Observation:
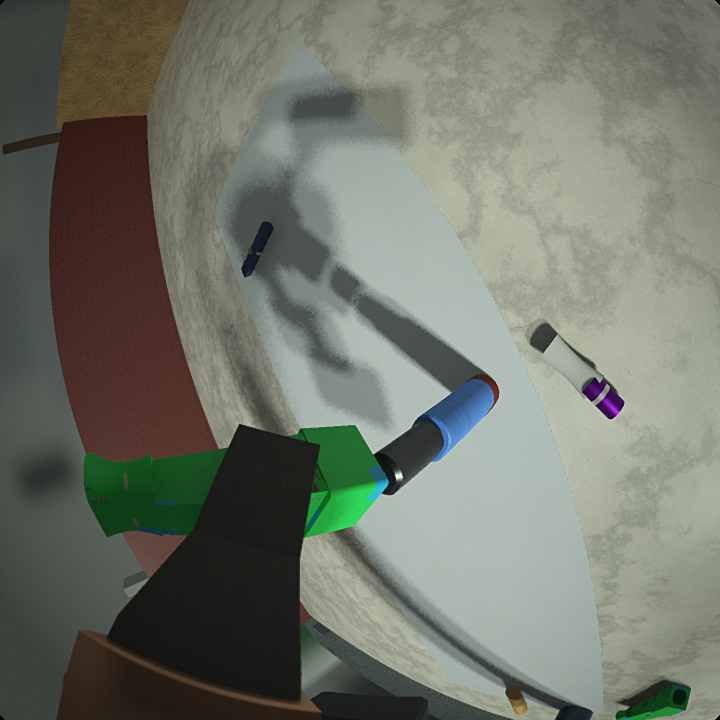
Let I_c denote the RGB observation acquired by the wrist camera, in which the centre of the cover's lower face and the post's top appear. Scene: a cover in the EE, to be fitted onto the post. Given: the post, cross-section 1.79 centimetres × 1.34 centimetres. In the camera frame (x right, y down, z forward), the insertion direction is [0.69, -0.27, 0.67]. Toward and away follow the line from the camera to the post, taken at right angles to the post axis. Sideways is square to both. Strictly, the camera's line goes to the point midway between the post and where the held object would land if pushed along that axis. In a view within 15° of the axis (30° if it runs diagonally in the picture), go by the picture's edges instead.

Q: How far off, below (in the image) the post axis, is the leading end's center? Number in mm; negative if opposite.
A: -4.8
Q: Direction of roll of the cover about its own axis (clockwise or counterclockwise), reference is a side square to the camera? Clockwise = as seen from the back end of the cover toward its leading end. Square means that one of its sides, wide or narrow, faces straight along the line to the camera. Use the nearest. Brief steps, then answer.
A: Across its leading end, its midline runs from [339, 450] to [370, 507]
Square to the camera, that would run from [347, 442] to [360, 512]
So it's rolled about 29° counterclockwise
Final answer: counterclockwise
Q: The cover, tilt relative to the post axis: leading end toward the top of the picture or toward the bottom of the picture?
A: down
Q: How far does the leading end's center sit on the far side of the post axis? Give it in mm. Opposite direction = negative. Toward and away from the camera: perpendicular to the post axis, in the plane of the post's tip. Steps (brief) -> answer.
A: Leading end at [353, 477], post at [380, 477]
Gap along the axis ≈ 7.4 mm
Pushed straight on, it lands at [370, 466]
Its miss has a component of 2.1 px to the far side
Scale that way ≈ 1.76 px/mm
Offset = 2.1 / 1.76 = 1.2 mm
Final answer: 1.2
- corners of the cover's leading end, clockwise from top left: [354, 422], [390, 482], [353, 527], [326, 473]
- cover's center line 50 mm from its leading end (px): [185, 497]
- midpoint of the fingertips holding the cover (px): [274, 478]
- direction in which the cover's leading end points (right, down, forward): [0.81, 0.05, 0.58]
